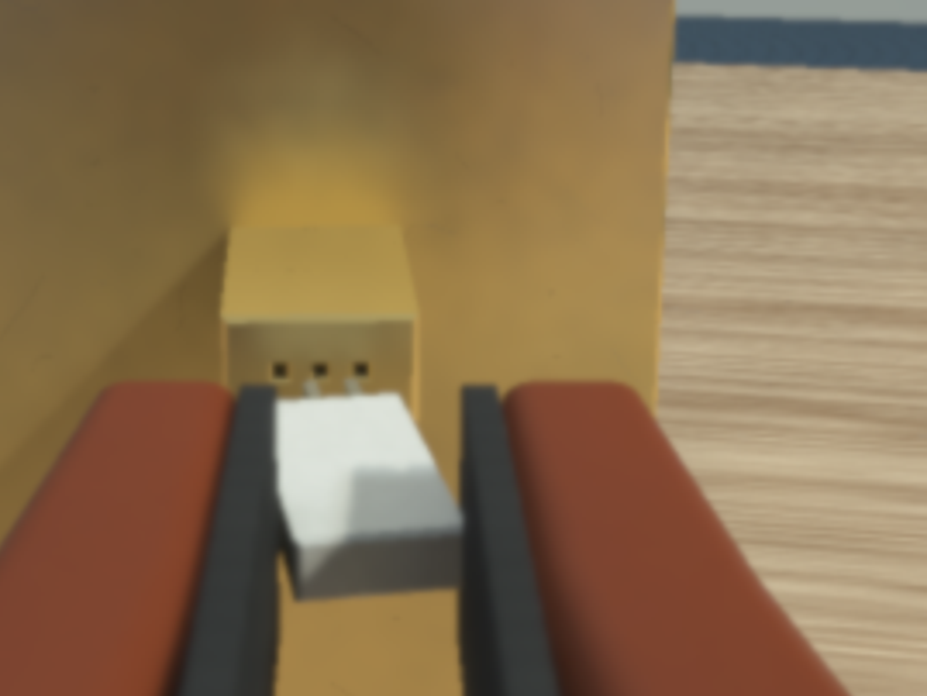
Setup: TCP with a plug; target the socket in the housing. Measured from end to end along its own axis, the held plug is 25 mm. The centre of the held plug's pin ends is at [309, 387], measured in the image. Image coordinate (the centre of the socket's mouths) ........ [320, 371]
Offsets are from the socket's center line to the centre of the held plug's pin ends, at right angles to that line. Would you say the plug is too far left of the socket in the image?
Yes
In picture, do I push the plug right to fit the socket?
Yes
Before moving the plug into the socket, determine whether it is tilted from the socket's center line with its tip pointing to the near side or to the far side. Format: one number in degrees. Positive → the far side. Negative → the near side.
-1
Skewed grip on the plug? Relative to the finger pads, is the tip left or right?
Left
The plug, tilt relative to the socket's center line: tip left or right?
Left
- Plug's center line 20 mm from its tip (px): [365, 526]
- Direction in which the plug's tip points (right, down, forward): [-0.18, -0.29, 0.94]
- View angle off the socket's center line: 20 degrees
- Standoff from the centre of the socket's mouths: 2.8 mm
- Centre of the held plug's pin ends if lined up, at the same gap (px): [321, 387]
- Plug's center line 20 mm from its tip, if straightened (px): [313, 523]
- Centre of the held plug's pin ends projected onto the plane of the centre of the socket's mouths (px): [308, 371]
